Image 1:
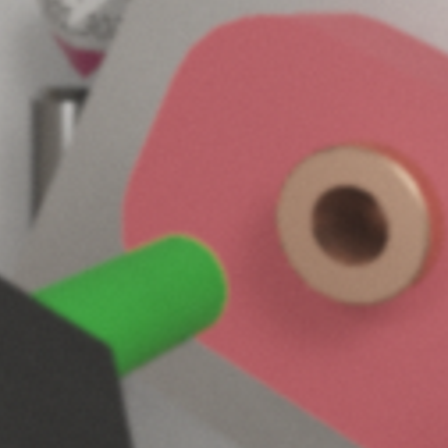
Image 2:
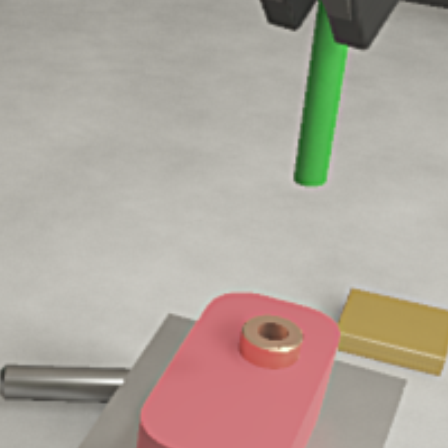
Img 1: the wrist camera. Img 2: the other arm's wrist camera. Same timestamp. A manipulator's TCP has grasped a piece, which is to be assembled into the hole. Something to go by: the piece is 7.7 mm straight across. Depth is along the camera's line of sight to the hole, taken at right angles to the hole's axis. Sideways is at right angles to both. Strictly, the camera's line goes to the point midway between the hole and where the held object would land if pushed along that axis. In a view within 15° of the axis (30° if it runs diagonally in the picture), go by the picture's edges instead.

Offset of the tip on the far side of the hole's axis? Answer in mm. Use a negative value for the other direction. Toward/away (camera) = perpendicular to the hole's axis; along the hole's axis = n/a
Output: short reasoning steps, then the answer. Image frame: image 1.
Image 1: tip at (182, 284), hole at (349, 225)
Image 2: tip at (309, 180), hole at (272, 331)
Let g be the gap along the axis, d the offset away from image 1's camera, and s the offset downward in image 1
s ≈ -1.0 mm
In image 1 it looks 14.0 mm out along the axis: 0.31 g + 0.95 d + 0.01 s = 14.0
In image 2 it looks 37.0 mm out along the axis: 0.82 g + 0.42 d - 0.39 s = 37.0
Solving: g = 44.5 mm, d = 0.2 mm
Answer: 0.2
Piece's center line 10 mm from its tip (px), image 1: (126, 311)
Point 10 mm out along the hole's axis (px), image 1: (320, 238)
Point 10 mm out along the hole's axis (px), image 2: (280, 300)
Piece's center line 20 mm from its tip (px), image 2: (322, 98)
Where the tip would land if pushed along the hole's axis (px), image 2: (275, 329)
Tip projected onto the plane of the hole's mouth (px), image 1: (341, 217)
